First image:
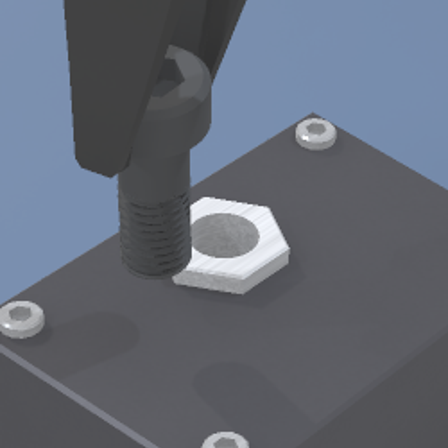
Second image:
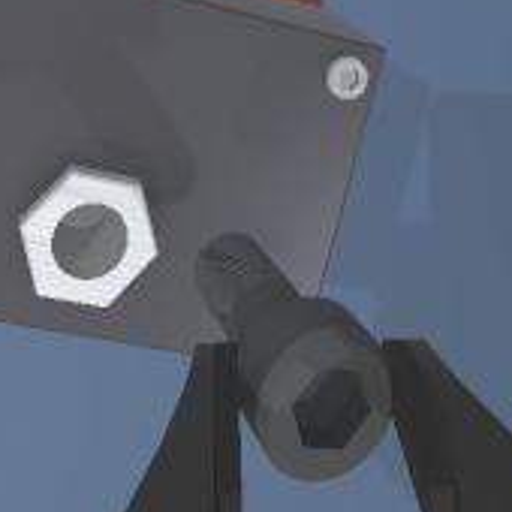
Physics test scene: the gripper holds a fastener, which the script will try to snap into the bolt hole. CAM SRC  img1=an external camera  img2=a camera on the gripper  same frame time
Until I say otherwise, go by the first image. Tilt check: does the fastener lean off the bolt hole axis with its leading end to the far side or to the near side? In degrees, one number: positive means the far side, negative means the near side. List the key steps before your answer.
If it were straight, the fastener would be seen about 49° from end-on
It's seen about 44° from end-on
Its tail end leans 49 - 44 = 5° to the near side, so its leading end points to the far side
Answer: 5
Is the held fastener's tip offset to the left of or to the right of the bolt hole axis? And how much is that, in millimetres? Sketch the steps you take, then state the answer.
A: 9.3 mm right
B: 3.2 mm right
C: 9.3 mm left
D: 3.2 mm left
Leading end at (156, 256), bolt hole at (223, 235)
Gap along the axis ≈ 8.4 mm
Pushed straight in, it lands at (154, 300)
Its miss has a component of 65.6 px left
Scale that way ≈ 7.03 px/mm
Offset = 65.6 / 7.03 = 9.3 mm
Answer: C
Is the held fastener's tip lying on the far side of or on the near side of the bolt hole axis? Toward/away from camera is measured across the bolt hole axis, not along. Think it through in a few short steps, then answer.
The first image: leading end at (156, 256), bolt hole at (223, 235)
The second image: leading end at (227, 267), bolt hole at (90, 241)
Let g be the gap along the axis, d the offset away from the first image's camera, and s the offset to the right in the first image
s ≈ -9.3 mm
In the first image it looks -3.4 mm out along the axis: 0.77 g + 0.64 d + 0.01 s = -3.4
In the second image it looks 17.2 mm across the axis (right is positive): -0.96 d - 0.29 s = 17.2
Solving: g = 8.3 mm, d = -15.1 mm
Answer: near side
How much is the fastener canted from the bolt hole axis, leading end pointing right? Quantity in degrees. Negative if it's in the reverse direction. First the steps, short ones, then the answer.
Leading end at (156, 256)
30 mm back along its center line: (152, 101)
If it were straight, that would be at (163, 88)
The difference has a component of 10.1 px left
At about 7.68 px/mm, that's 10.1 / 7.68 = 1.3 mm
Its tail end leans asin(1.3 / 30) = 2° that way, so its leading end points right
Answer: 2
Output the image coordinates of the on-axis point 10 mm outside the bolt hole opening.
(226, 183)
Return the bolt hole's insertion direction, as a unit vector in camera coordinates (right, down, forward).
[-0.19, 0.80, 0.56]
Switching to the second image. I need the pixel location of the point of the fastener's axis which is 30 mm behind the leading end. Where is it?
(314, 384)
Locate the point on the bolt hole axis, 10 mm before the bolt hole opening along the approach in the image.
(95, 272)
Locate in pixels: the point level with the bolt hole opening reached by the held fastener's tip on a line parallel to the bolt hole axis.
(215, 242)
